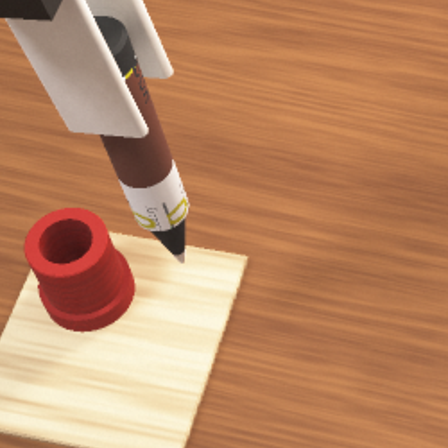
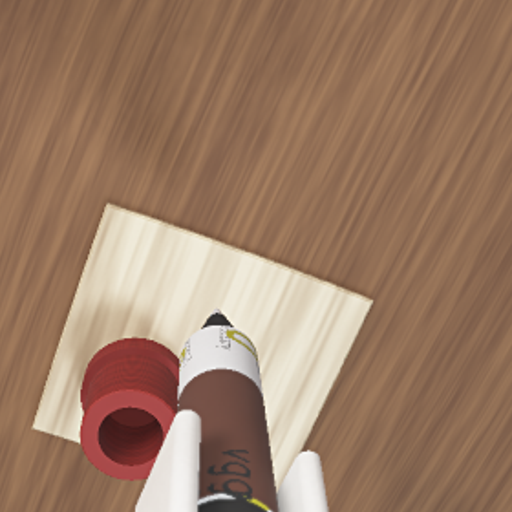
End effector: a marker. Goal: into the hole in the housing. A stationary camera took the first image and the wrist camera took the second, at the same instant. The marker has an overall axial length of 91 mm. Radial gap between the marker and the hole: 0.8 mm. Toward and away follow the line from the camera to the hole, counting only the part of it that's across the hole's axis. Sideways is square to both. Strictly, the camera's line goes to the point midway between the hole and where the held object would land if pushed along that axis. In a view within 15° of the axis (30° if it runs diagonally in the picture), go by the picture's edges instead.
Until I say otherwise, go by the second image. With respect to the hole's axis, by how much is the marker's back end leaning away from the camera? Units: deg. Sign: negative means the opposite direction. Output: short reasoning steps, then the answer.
If it were straight, the marker would be seen about 19° from end-on
It's seen about 22° from end-on
Its back end leans 22 - 19 = 3° away from the camera, so its leading end points toward the camera
Answer: 3
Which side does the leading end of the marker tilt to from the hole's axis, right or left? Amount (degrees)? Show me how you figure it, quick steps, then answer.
Leading end at [216, 311]
50 mm back along its center line: [221, 422]
If it were straight, that would be at [229, 412]
The difference has a component of 7.5 px left
At about 6.07 px/mm, that's 7.5 / 6.07 = 1.2 mm
Its back end leans asin(1.2 / 50) = 1° that way, so its leading end points right
Answer: Right, 1 deg
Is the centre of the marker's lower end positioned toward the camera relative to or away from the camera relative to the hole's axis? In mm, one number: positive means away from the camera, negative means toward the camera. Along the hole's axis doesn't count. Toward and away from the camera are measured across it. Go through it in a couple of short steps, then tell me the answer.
The second image: leading end at [216, 311], hole at [130, 437]
The first image: leading end at [182, 261], hole at [65, 241]
Let g be the gap along the axis, d the offset away from the second image's camera, and s the offset to the right in the second image
s ≈ 19.4 mm
In the second image it looks -28.8 mm out along the axis: 0.47 g + 0.88 d - 0.09 s = -28.8
In the first image it looks 27.0 mm across the axis (right is positive): -0.93 d - 0.37 s = 27.0
Solving: g = 11.2 mm, d = -36.8 mm
Answer: -36.8
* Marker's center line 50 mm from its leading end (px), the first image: [139, 152]
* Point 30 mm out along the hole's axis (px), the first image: [38, 182]
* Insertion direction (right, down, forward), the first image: [0.03, 0.53, 0.85]
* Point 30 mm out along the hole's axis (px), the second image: [124, 501]
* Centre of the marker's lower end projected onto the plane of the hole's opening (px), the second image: [214, 295]
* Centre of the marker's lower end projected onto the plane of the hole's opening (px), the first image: [189, 281]
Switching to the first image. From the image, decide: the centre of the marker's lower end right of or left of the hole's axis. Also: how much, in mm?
Right, 28.9 mm
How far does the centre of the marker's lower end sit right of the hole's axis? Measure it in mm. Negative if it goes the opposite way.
28.9
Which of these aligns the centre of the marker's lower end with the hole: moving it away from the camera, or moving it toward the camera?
Away
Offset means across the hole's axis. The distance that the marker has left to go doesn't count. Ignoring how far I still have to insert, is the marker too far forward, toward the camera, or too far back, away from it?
It's too far forward.
